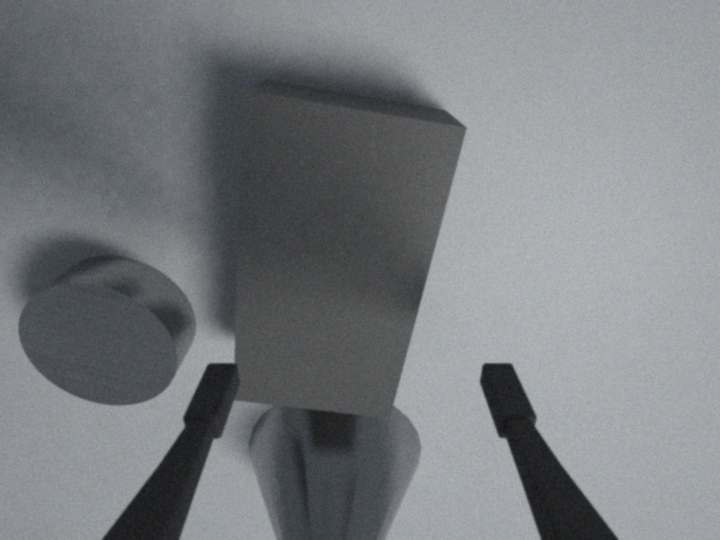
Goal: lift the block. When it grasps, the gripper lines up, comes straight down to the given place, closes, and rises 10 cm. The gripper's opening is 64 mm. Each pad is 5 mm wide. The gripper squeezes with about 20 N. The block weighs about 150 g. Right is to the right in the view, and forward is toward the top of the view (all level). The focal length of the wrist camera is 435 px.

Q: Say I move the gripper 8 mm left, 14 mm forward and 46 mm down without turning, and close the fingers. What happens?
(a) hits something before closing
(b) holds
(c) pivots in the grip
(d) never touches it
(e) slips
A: b

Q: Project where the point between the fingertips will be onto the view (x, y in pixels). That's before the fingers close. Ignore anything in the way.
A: [335, 249]
